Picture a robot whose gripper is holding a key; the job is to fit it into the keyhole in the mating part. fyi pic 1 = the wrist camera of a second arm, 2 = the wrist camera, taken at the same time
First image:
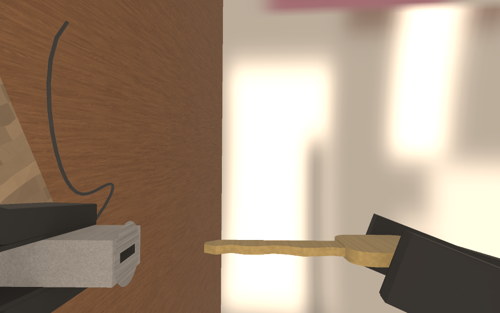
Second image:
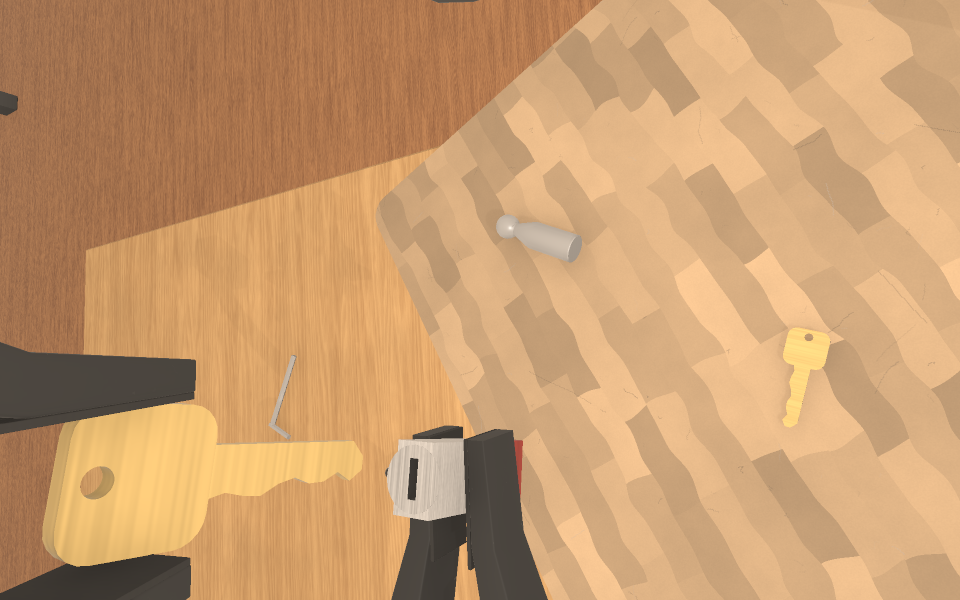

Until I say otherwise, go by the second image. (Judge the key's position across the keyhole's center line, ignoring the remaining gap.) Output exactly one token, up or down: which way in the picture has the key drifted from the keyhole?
up

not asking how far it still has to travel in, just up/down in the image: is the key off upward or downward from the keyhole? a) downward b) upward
b
